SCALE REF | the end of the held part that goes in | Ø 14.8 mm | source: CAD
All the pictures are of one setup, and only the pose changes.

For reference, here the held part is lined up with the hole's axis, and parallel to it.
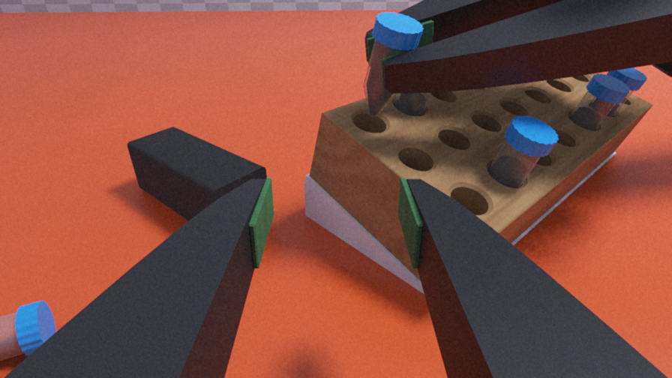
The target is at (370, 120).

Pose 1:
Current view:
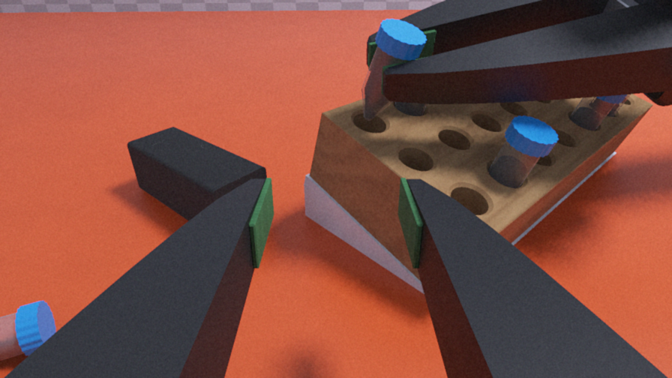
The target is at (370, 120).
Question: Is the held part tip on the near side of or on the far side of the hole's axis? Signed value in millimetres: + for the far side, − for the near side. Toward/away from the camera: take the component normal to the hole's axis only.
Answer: -1

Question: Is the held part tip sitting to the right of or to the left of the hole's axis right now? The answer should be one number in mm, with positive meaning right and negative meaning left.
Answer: -2
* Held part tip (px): (367, 118)
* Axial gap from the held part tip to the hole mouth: 2 mm

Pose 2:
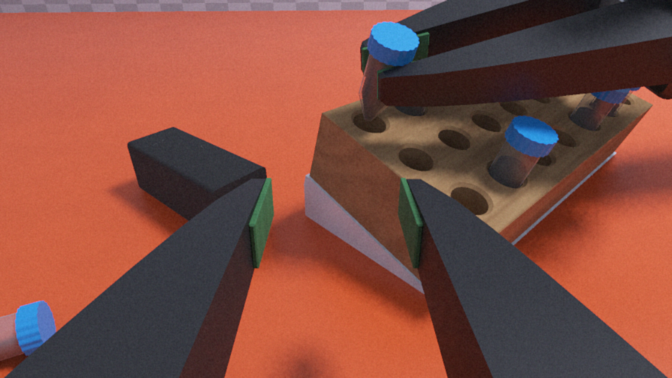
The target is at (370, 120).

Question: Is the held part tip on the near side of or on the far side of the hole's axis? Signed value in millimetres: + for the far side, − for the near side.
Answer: -1

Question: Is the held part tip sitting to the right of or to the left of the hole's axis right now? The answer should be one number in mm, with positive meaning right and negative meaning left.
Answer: -1
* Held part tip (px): (367, 118)
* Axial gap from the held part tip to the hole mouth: 1 mm

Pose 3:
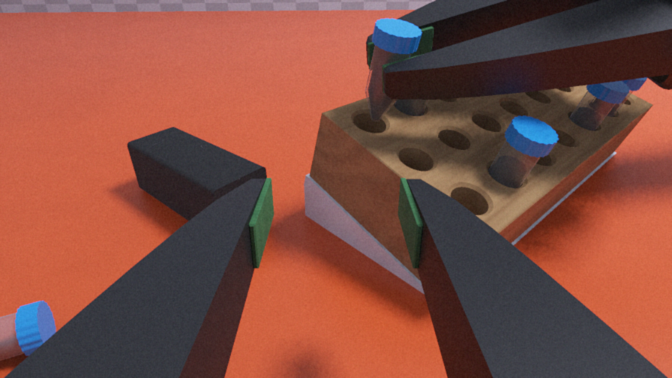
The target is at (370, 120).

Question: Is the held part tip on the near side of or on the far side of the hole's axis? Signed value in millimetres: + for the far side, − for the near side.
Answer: 1

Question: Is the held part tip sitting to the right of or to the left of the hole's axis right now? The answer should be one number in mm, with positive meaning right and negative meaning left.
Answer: 2
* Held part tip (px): (375, 119)
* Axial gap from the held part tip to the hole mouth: 1 mm

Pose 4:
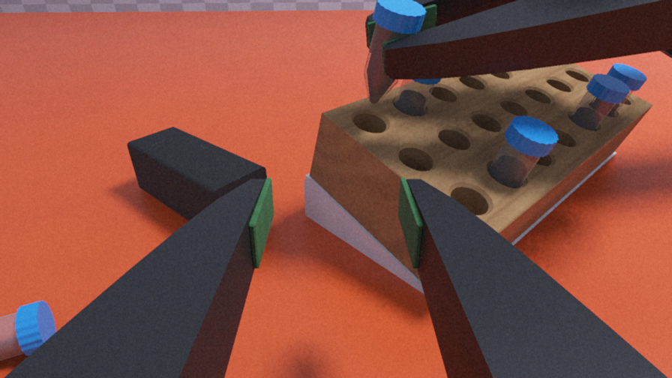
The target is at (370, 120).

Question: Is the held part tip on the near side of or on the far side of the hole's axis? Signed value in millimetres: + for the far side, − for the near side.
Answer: -2

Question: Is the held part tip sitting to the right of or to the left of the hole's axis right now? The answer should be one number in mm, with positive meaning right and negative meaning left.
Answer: -1
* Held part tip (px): (373, 103)
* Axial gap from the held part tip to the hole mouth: 10 mm

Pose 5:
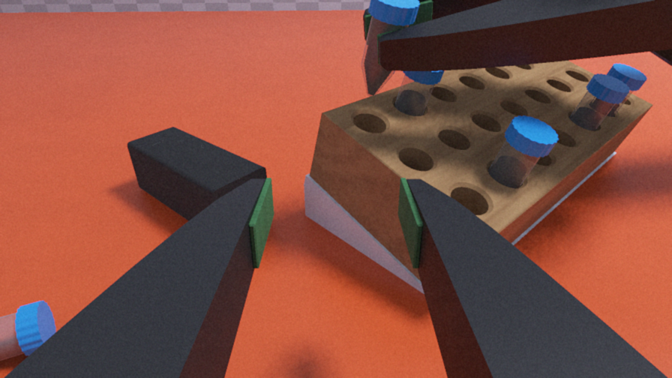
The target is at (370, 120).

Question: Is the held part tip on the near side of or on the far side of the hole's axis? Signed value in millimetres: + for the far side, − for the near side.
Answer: 5

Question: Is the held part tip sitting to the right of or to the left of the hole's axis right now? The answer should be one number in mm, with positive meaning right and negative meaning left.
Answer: -3
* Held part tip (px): (370, 94)
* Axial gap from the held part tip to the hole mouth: 10 mm

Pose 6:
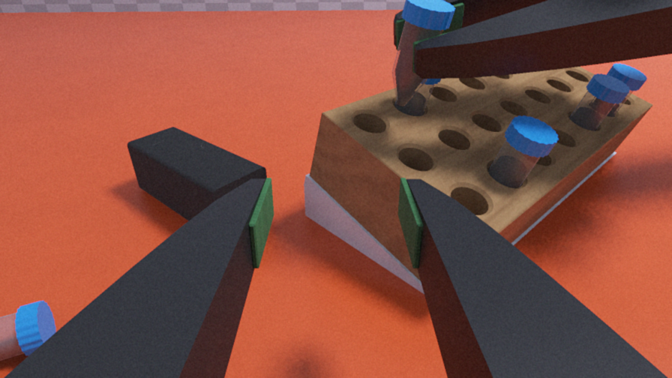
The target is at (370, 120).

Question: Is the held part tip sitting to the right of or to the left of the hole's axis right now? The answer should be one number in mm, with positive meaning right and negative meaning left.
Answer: 10
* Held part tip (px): (400, 103)
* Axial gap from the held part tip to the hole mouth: 12 mm
